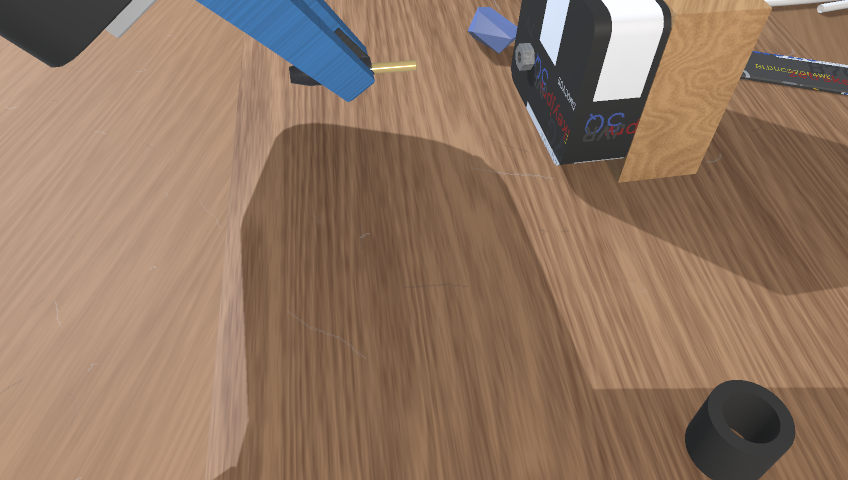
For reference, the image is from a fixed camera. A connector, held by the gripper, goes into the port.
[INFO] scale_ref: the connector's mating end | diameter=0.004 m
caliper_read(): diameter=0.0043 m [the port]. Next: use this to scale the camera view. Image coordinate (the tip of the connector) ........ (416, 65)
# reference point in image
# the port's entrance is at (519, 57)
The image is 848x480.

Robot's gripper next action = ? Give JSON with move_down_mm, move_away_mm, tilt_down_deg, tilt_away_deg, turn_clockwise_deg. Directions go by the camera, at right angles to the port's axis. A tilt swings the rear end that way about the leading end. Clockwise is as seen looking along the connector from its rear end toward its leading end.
{"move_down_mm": 0.1, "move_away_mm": 1.1, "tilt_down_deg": 0, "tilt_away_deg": 0, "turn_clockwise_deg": 0}
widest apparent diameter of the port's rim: 11 px
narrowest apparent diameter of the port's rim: 4 px
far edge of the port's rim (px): (517, 57)
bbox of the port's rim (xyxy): [517, 51, 521, 62]
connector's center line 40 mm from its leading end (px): (312, 73)
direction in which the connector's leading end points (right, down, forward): [0.98, -0.12, 0.18]
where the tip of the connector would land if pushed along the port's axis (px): (520, 57)
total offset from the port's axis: 1 mm
